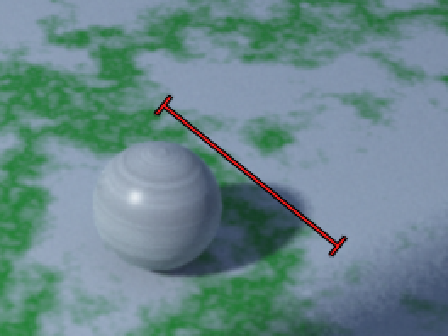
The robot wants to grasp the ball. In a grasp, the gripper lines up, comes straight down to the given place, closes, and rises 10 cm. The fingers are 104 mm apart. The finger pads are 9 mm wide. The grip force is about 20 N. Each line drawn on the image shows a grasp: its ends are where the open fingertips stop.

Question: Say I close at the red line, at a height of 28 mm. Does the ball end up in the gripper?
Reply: No.
